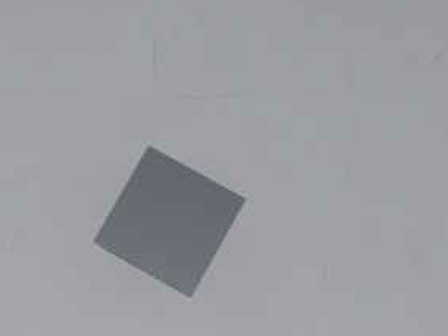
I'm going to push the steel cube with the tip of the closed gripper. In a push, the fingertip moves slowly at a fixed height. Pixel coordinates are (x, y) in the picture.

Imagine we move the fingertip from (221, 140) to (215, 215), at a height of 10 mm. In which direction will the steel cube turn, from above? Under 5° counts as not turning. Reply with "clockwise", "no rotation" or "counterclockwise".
clockwise
